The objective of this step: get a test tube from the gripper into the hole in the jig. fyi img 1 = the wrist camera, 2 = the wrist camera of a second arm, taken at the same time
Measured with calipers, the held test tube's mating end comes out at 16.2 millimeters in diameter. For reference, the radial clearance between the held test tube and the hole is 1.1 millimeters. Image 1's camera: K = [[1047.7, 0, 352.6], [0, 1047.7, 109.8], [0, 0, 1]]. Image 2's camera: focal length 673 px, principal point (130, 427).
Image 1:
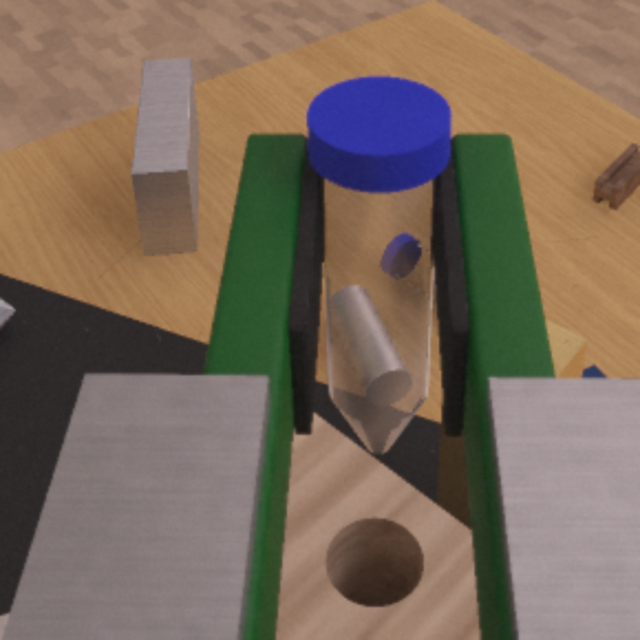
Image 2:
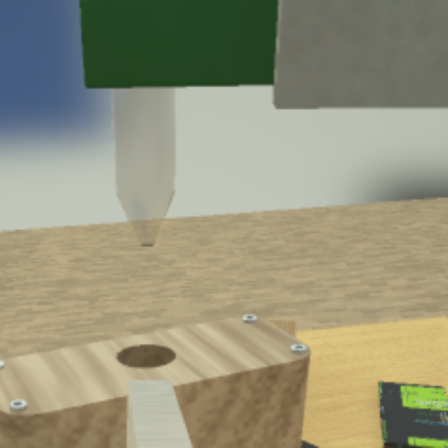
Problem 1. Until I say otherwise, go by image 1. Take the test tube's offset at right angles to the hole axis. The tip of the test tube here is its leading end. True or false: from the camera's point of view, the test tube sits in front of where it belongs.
True

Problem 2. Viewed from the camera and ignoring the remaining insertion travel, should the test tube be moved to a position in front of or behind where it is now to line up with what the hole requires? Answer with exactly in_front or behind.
behind

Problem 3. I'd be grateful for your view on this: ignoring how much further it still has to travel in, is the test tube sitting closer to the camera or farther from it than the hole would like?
closer
